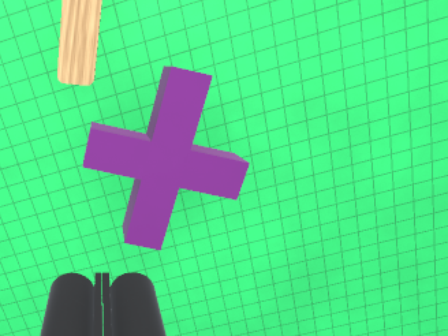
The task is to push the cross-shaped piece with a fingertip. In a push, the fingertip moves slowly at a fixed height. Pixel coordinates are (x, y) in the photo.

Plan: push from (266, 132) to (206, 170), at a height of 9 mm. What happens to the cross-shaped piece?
It slides, and turns clockwise by about 25° (seen from above).
